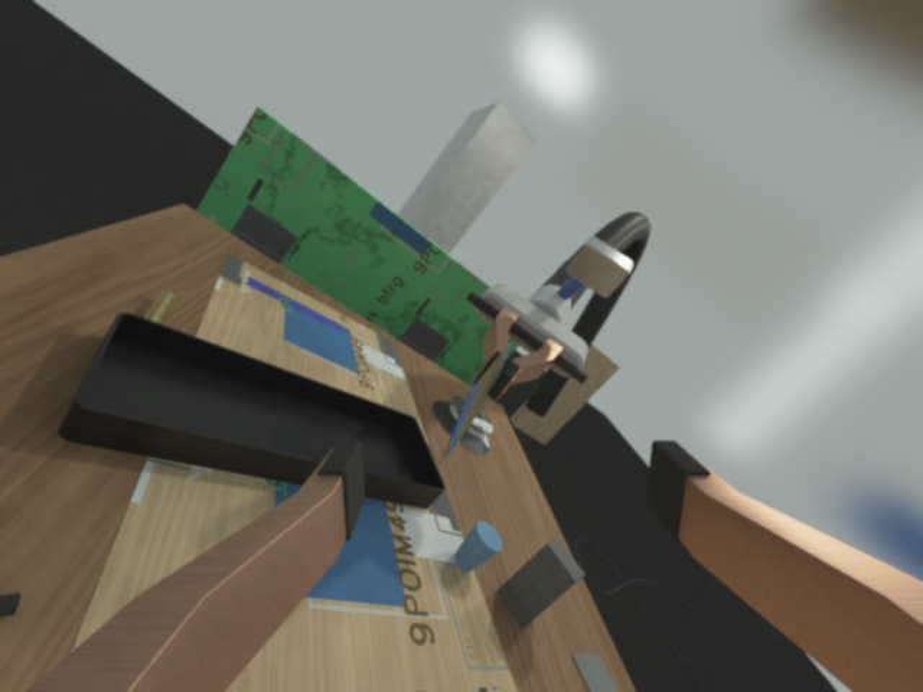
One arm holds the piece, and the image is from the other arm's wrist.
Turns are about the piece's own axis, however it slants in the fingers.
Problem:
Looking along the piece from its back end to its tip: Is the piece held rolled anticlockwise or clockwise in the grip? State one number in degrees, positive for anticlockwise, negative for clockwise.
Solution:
-12
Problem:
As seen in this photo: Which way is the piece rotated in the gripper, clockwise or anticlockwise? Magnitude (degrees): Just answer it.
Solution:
12° anticlockwise
